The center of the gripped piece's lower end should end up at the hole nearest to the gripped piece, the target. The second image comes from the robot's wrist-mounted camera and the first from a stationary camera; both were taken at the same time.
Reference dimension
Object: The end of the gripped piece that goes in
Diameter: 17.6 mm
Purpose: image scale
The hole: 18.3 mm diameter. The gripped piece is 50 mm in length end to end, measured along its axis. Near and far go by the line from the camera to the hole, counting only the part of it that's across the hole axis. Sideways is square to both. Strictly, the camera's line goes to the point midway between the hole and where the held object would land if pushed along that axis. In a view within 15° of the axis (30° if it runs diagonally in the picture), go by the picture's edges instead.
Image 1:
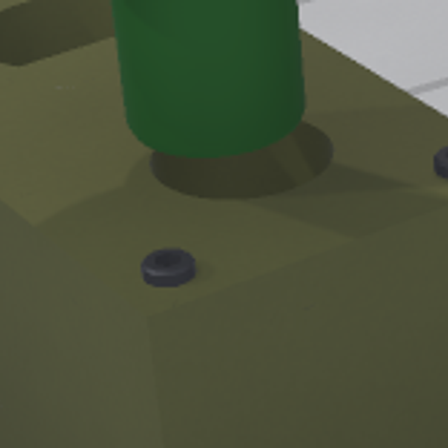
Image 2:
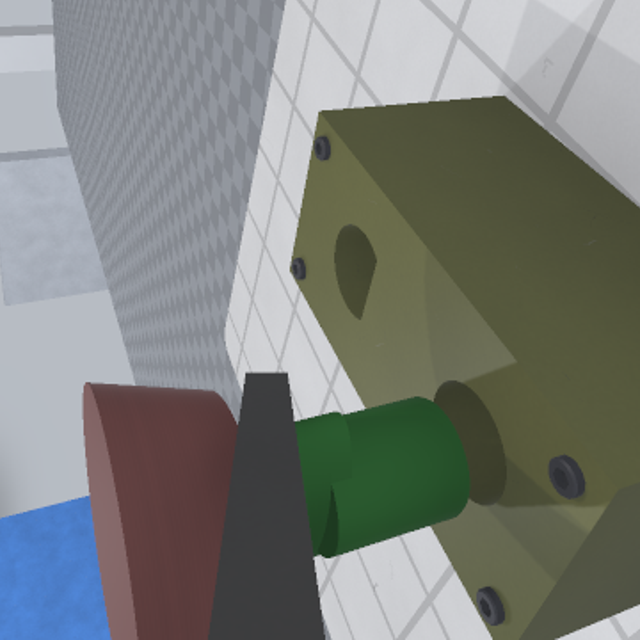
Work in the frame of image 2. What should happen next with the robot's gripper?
Move the gripped piece 1 mm up in the image and 2 mm toward the camera. Then slide it straight in.
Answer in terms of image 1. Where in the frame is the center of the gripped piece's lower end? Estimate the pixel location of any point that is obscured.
(216, 118)
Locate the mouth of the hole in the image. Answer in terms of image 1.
(241, 155)
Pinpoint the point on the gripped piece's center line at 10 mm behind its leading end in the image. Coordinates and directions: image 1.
(206, 21)
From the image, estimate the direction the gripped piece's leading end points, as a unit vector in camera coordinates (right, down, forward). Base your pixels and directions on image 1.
[0.06, 0.78, 0.62]
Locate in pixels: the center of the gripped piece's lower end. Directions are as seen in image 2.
(436, 454)
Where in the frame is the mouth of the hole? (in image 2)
(466, 441)
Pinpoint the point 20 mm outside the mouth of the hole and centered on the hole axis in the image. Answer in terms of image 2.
(349, 474)
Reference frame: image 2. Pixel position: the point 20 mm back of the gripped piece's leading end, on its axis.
(317, 488)
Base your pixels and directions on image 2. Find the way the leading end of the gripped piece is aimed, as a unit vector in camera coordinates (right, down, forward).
[0.93, -0.10, 0.35]
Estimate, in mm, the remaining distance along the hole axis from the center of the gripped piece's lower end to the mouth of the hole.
5 mm
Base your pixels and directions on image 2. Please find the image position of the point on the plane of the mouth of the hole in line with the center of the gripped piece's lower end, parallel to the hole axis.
(461, 447)
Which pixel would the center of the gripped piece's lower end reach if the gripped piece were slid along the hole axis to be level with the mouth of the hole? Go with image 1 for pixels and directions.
(221, 160)
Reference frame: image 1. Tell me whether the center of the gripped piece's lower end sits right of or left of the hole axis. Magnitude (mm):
Left, 2 mm
